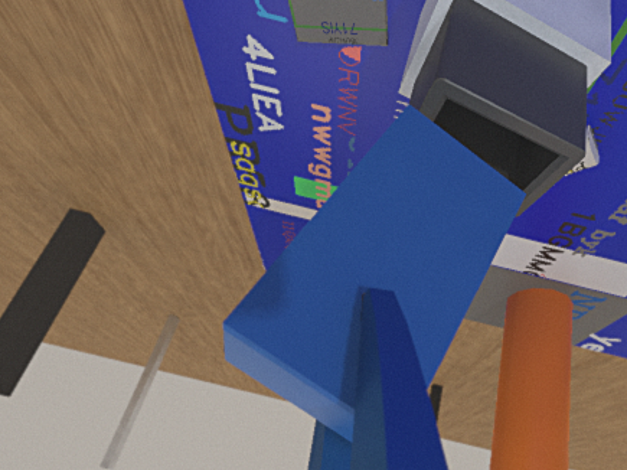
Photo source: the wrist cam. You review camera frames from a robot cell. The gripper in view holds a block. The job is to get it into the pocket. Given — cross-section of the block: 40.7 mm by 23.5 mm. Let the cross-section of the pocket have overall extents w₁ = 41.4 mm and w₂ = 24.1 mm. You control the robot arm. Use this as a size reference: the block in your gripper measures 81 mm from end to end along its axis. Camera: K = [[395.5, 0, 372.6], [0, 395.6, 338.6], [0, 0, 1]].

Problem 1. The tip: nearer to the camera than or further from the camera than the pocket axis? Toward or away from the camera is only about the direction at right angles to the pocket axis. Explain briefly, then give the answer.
Tip at (449, 176), pocket at (482, 159)
Gap along the axis ≈ 17.9 mm
Pushed straight in, it lands at (457, 134)
Its miss has a component of 22.8 px nearer to the camera
Scale that way ≈ 2.58 px/mm
Offset = 22.8 / 2.58 = 8.8 mm
Final answer: nearer
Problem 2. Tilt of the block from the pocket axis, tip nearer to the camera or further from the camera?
further
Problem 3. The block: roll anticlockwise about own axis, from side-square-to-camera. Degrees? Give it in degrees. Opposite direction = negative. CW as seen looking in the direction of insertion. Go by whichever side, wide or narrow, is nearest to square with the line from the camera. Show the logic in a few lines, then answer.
Across its tip, its midline runs from (396, 137) to (499, 214)
Square to the camera, that would run from (395, 138) to (501, 213)
So it's rolled about 2° clockwise
Final answer: -2
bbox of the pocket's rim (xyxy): [412, 102, 559, 204]
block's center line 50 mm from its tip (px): (370, 295)
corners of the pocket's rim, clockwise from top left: (445, 102), (559, 159), (512, 204), (412, 159)
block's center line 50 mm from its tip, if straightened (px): (420, 323)
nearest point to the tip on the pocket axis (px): (476, 200)
